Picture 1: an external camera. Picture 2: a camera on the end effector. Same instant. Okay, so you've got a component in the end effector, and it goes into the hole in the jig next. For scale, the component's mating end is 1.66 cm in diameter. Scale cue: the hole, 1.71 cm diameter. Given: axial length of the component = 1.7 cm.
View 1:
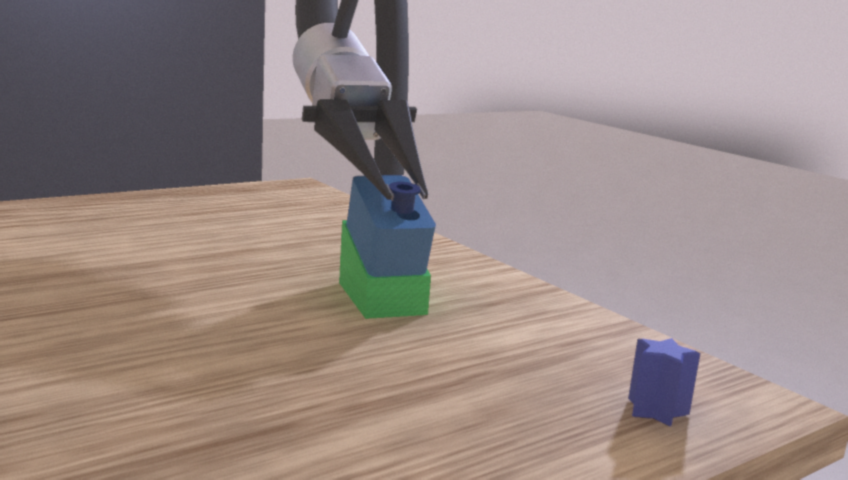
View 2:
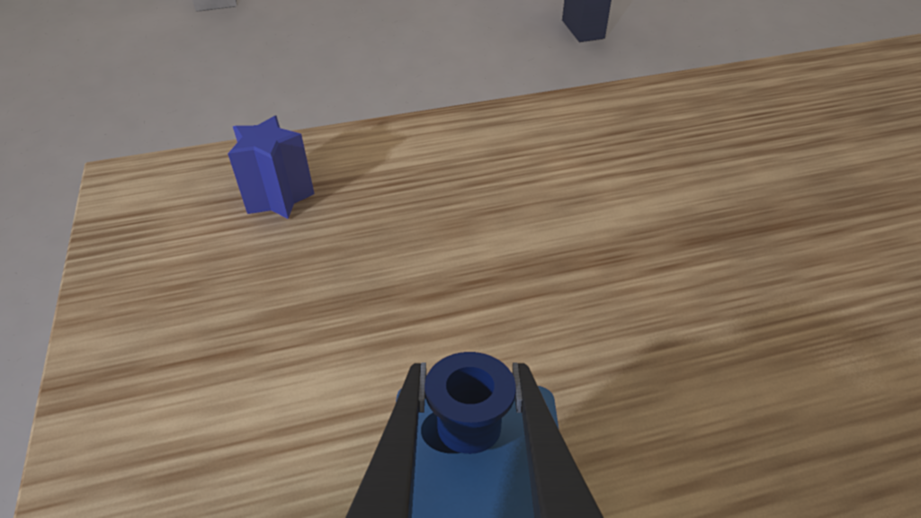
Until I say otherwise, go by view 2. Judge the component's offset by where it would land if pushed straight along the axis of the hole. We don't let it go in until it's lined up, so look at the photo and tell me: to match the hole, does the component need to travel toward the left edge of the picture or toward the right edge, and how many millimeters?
Toward the left edge, 4.4 mm

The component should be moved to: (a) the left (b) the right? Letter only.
a

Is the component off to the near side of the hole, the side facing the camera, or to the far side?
near

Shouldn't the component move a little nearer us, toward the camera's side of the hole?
No

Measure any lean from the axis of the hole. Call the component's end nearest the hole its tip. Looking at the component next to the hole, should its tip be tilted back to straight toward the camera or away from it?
Its tip should be tilted back toward the camera.
